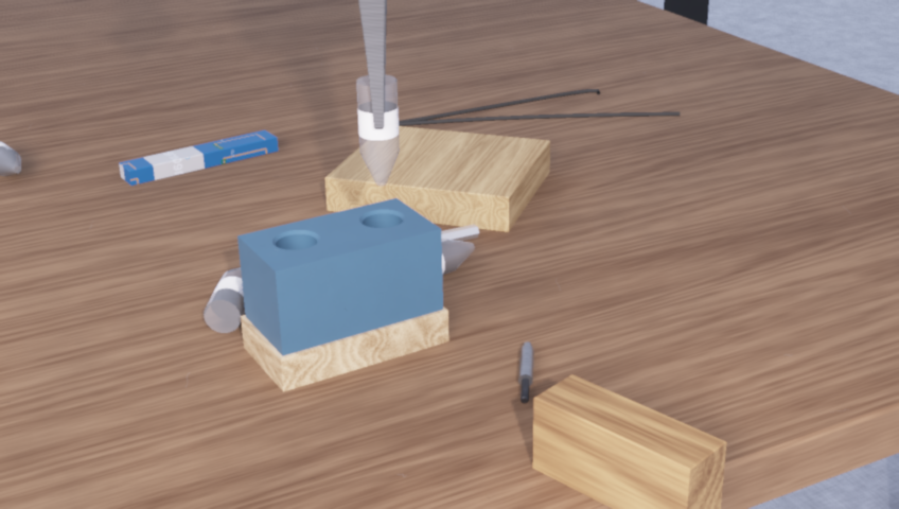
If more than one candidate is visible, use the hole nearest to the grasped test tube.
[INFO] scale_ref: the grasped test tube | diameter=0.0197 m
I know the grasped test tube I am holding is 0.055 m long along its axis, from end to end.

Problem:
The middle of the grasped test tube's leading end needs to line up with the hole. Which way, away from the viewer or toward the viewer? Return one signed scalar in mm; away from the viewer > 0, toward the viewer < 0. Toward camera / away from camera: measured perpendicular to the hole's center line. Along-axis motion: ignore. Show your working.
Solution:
Tip at (381, 184), hole at (382, 218)
Gap along the axis ≈ 16.1 mm
Pushed straight in, it lands at (382, 213)
Its miss has a component of 5.4 px away from the viewer
Scale that way ≈ 0.78 px/mm
Offset = 5.4 / 0.78 = 6.9 mm
Answer: -6.9
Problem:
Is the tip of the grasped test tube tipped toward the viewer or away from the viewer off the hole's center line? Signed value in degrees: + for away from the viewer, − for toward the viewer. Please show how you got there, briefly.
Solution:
If it were straight, the grasped test tube would be seen about 68° from end-on
It's seen about 68° from end-on
Its tail end leans 68 - 68 = 0°
Answer: 0
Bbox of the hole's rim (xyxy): [362, 210, 402, 226]
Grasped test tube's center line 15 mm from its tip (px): (380, 156)
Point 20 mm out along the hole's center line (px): (380, 182)
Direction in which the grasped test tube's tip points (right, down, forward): [0.02, 0.91, 0.42]
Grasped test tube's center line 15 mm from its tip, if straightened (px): (380, 156)
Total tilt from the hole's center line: 0°
